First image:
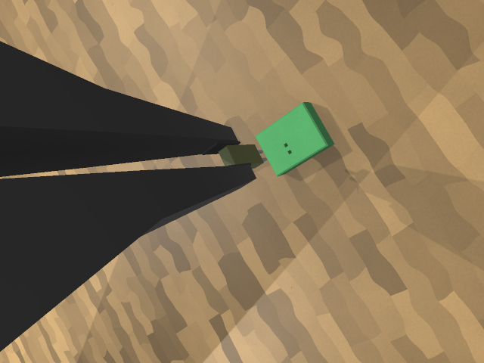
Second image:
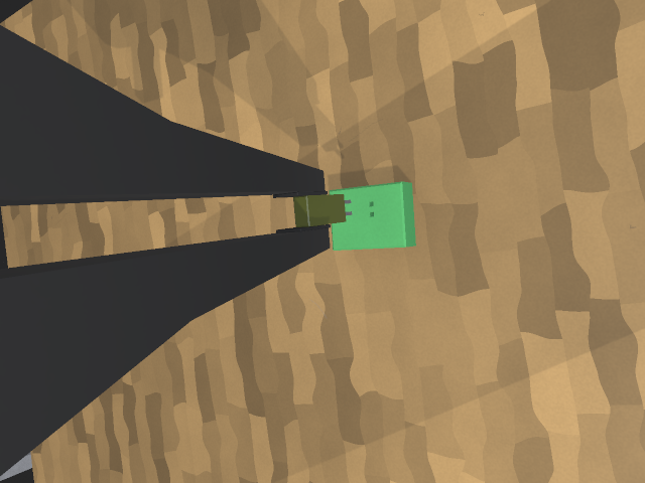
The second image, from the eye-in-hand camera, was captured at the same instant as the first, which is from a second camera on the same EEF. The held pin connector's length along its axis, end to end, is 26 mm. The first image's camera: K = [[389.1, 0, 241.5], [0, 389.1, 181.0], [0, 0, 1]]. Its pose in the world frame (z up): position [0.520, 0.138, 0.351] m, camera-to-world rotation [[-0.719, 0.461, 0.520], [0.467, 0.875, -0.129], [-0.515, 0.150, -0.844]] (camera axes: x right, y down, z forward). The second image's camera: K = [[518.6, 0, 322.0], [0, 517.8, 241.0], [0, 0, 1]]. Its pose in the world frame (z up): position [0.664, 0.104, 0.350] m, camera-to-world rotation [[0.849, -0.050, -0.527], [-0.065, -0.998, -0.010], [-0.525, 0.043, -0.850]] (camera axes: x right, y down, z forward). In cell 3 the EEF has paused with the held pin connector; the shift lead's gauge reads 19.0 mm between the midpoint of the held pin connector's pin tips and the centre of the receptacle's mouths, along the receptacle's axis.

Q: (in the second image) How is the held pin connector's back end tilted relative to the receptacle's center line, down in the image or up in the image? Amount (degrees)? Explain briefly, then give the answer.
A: Tip at [349, 207]
20 mm back along its center line: [313, 210]
If it were straight, that would be at [314, 206]
The difference has a component of 4.1 px down in the image
At about 3.73 px/mm, that's 4.1 / 3.73 = 1.1 mm
Its back end leans asin(1.1 / 20) = 3° that way, so its tip points up in the image
Answer: down, 3°

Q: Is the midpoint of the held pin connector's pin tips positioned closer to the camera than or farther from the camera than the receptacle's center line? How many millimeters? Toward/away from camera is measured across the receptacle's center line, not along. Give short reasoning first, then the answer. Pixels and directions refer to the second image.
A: The second image: tip at [349, 207], receptacle at [371, 209]
The first image: tip at [263, 155], receptacle at [287, 148]
Let g be the gap along the axis, d the offset away from the second image's camera, and s the offset downward in the second image
s ≈ -0.4 mm
In the second image it looks 6.4 mm out along the axis: 0.44 g + 0.9 d = 6.4
In the first image it looks 9.9 mm out along the axis: 0.42 g - 0.88 d + 0.23 s = 9.9
Solving: g = 19.1 mm, d = -2.2 mm
Answer: closer, 2.2 mm

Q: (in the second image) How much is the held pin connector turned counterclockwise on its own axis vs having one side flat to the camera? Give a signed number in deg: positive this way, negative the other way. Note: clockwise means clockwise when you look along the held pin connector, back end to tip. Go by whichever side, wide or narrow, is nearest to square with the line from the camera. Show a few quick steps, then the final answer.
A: Across its tip, its midline runs from [349, 199] to [350, 215]
Square to the camera, that would run from [349, 199] to [350, 215]
So it's rolled about 0°
Answer: 0
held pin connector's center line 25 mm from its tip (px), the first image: [228, 158]
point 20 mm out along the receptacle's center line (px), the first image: [266, 152]
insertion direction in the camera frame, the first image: [0.51, -0.15, 0.84]
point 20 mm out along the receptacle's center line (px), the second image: [341, 208]
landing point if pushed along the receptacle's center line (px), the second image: [377, 208]
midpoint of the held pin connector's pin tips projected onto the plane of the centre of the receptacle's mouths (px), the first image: [283, 151]

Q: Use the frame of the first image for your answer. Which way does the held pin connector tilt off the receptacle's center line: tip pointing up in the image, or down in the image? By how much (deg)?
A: down, 3°
